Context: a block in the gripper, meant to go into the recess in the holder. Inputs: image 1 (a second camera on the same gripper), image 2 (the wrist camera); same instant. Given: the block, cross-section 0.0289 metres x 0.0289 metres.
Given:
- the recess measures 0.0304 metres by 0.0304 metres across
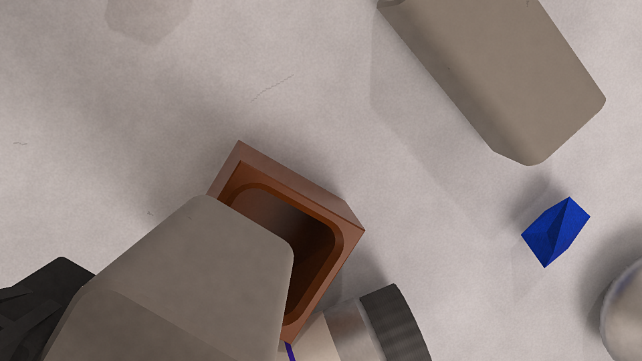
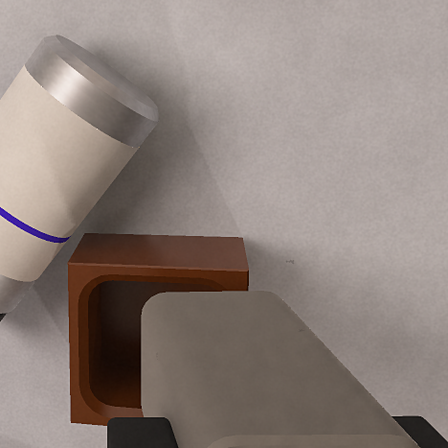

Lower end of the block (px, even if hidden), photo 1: x=219, y=267
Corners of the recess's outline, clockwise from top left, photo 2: x=86, y=281, x=227, y=288, x=225, y=419, x=88, y=408
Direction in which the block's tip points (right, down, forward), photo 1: [0.00, -0.16, 0.99]
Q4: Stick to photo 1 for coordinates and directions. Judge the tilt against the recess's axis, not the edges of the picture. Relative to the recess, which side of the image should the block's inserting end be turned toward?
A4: Left
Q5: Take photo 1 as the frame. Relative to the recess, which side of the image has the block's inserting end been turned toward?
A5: Right
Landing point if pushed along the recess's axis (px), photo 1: x=219, y=249
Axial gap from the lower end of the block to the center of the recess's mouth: 12 mm
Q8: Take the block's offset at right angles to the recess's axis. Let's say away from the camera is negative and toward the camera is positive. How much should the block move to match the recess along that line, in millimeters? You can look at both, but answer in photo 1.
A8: -3 mm
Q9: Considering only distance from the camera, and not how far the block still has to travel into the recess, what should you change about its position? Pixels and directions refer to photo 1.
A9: Move it farther from the camera
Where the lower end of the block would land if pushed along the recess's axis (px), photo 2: x=211, y=337
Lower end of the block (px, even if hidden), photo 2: x=212, y=358
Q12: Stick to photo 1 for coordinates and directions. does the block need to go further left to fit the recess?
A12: no
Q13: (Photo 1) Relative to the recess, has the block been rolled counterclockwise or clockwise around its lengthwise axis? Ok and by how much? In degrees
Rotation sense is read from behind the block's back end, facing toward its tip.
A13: 0 degrees
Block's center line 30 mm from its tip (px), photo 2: x=250, y=429
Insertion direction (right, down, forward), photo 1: [-0.17, -0.26, 0.95]
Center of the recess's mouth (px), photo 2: x=155, y=350
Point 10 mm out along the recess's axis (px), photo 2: x=152, y=368
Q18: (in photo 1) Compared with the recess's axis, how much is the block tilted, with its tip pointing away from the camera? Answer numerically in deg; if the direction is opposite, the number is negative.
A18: 6
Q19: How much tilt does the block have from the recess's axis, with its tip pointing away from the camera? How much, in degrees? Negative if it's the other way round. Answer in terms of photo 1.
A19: 6
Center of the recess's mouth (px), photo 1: x=267, y=257
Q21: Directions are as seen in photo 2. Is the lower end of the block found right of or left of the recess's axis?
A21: Right
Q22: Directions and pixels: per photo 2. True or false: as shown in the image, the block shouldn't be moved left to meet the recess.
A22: False
